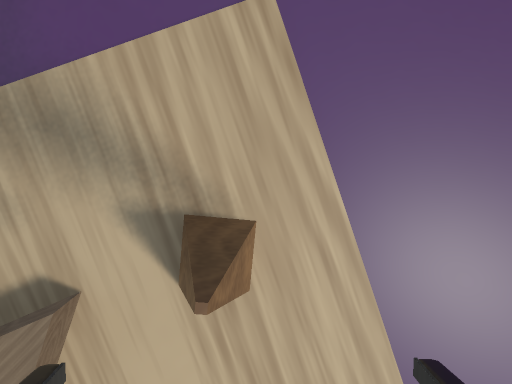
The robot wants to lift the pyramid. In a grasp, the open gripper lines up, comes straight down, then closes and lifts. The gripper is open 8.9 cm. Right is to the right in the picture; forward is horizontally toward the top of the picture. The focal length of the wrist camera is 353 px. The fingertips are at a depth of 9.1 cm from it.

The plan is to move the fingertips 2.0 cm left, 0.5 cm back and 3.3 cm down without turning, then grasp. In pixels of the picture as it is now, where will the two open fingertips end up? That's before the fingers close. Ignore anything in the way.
(54, 331) and (311, 328)

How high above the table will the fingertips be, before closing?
5.0 cm

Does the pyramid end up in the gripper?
No.

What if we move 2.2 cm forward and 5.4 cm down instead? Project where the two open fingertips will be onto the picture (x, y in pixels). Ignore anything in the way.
(131, 238) and (351, 237)

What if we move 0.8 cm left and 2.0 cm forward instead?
(28, 294) and (384, 292)
